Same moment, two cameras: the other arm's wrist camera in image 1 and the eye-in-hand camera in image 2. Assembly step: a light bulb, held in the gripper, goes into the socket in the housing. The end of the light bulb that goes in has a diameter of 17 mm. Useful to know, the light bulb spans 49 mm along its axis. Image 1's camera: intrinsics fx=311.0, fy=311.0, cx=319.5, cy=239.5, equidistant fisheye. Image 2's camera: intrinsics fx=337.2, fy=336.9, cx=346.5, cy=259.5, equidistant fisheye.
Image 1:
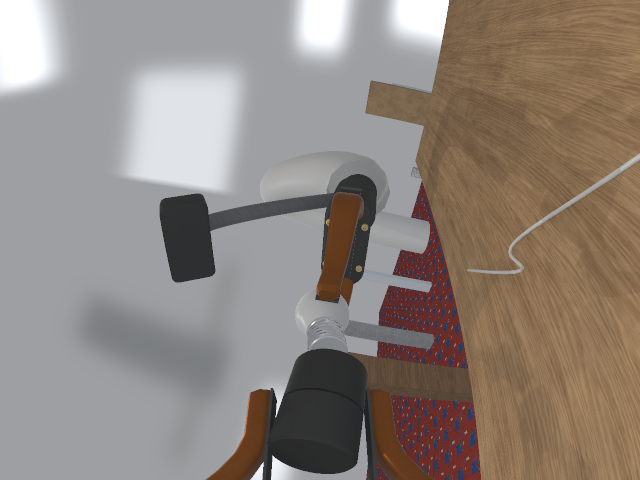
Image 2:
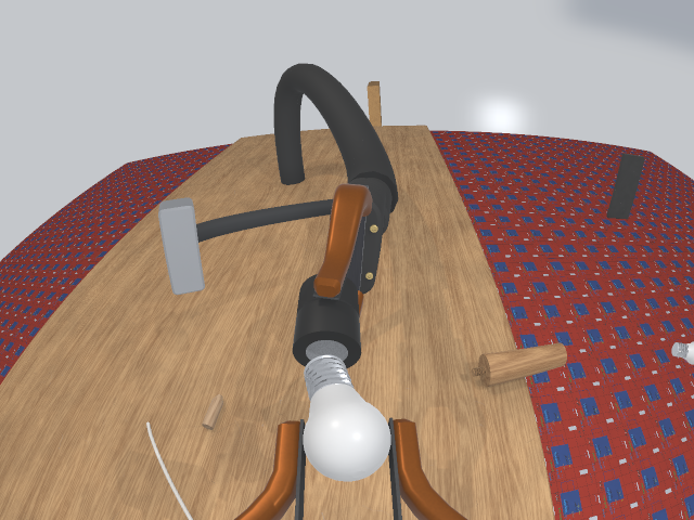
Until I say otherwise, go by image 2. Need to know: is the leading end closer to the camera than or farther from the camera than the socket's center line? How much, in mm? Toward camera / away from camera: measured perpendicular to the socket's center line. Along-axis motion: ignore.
2.6 mm closer

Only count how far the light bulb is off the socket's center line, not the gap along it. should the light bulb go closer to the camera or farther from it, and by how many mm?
farther from the camera, 2.6 mm

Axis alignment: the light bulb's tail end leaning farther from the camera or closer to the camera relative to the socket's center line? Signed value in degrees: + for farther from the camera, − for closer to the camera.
-14

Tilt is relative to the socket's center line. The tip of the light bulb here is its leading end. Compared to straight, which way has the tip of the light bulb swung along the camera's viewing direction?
Away from the camera

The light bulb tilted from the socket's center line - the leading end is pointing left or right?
Left

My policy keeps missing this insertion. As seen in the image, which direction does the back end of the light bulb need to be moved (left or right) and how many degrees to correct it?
Left, 13 degrees
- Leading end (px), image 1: (328, 353)
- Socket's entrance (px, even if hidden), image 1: (330, 374)
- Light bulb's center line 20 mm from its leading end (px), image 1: (324, 329)
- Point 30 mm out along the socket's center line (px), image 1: (340, 324)
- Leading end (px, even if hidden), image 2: (324, 370)
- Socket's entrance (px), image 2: (326, 353)
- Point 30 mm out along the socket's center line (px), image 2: (325, 417)
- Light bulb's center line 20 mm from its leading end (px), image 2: (336, 406)
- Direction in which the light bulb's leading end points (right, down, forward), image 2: [-0.25, -0.39, 0.88]
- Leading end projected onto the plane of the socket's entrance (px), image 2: (325, 349)
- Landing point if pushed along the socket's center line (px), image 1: (323, 372)
